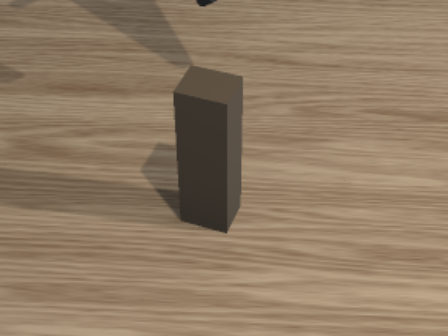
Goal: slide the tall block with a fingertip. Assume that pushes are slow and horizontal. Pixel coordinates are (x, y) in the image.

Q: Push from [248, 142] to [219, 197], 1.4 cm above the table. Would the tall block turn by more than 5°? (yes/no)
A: yes
